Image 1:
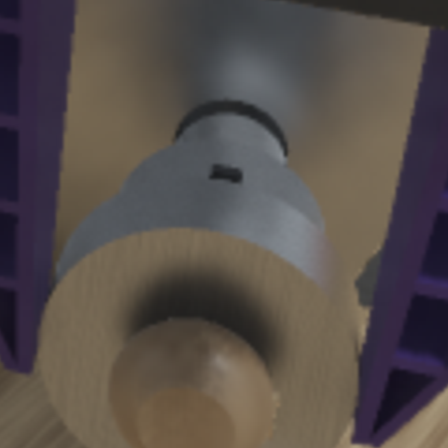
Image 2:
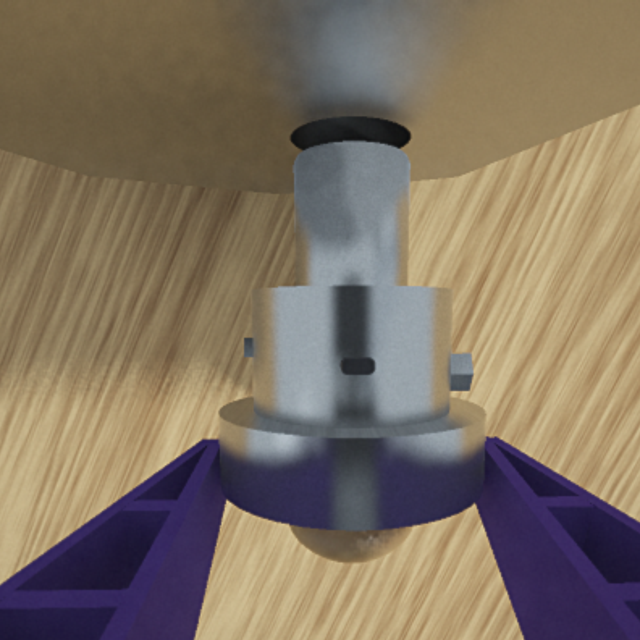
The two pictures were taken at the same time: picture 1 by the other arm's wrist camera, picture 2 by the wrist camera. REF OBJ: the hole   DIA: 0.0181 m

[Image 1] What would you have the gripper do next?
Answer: It's lined up and straight, so slide it straight in.
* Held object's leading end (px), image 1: [229, 160]
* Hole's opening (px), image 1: [230, 150]
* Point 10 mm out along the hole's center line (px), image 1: [224, 185]
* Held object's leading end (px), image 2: [351, 160]
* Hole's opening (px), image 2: [350, 139]
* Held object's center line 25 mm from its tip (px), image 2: [351, 327]
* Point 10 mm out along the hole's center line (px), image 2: [350, 209]
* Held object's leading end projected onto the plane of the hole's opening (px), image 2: [351, 139]
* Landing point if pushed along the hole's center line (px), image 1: [231, 150]
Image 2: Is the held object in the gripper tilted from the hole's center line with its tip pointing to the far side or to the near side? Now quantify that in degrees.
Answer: 0 degrees
